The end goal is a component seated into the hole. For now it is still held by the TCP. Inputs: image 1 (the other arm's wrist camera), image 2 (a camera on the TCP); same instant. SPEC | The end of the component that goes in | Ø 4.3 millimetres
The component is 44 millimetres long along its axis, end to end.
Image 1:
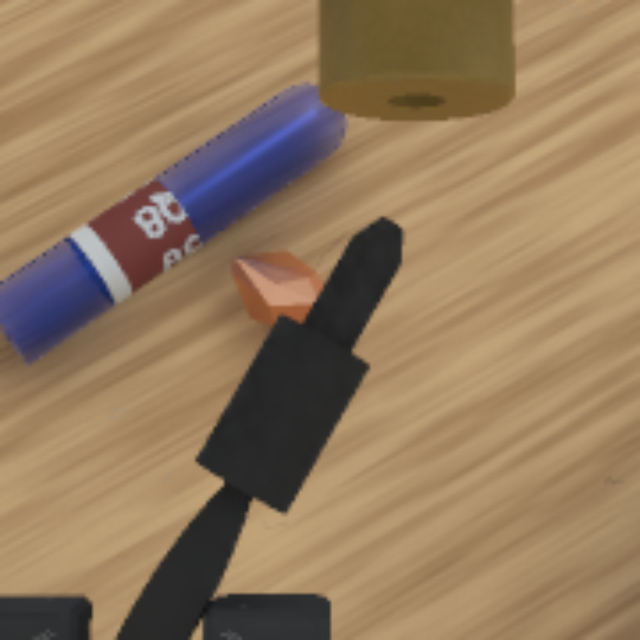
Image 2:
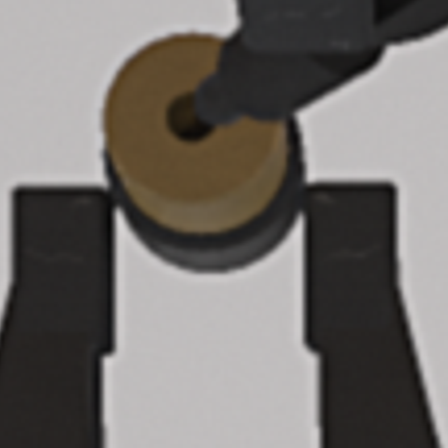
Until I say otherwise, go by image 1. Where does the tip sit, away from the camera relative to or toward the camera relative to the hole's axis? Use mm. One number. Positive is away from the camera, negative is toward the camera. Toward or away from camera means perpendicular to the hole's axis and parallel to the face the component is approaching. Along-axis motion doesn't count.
-2
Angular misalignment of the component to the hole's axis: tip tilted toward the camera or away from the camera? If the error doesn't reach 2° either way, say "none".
none
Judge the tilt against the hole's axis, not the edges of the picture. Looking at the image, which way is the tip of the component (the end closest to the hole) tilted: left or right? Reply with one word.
right
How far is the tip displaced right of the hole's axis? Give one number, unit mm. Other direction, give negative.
-2
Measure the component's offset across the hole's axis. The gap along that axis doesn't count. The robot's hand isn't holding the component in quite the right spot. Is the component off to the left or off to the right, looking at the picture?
It's off to the left.
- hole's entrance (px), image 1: (416, 101)
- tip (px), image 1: (392, 223)
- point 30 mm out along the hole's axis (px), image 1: (419, 488)
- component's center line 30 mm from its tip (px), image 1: (191, 573)
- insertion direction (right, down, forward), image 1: [0.00, -0.98, 0.22]
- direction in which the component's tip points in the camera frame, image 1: [0.50, -0.85, 0.17]
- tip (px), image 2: (205, 109)
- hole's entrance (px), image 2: (191, 117)
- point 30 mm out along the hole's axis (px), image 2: (155, 4)
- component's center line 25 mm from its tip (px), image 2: (356, 14)
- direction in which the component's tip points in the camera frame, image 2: [-0.53, 0.18, 0.83]
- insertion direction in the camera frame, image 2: [-0.04, 0.17, 0.99]
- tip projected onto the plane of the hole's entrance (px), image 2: (215, 141)
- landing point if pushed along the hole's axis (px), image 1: (392, 94)
